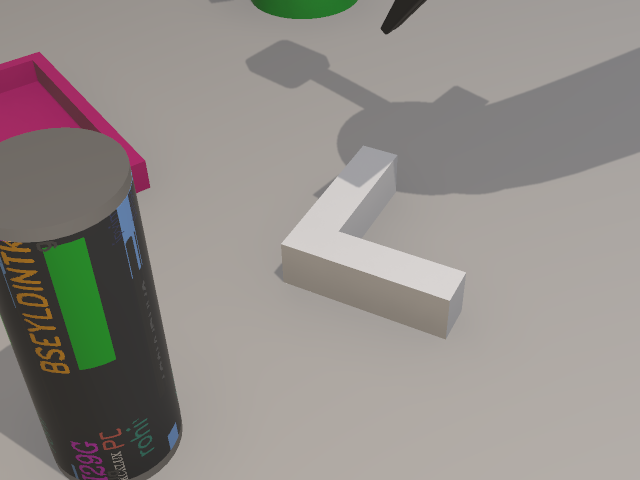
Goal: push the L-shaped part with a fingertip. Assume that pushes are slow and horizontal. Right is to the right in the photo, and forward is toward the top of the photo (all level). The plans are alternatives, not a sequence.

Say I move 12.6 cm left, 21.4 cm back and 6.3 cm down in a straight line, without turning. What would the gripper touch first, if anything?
The can

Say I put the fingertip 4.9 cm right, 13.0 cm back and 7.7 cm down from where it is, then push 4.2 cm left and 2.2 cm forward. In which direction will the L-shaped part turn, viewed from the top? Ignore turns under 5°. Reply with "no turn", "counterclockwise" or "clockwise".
clockwise

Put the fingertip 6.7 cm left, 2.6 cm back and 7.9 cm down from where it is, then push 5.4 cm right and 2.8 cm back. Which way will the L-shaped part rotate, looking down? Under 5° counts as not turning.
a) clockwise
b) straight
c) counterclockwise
a

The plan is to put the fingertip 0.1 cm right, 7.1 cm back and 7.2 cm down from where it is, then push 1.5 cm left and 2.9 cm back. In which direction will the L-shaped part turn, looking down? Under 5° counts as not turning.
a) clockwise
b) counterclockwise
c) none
a

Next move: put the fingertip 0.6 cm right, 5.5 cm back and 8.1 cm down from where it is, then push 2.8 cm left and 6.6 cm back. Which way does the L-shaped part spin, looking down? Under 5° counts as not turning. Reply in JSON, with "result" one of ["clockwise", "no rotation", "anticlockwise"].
{"result": "clockwise"}
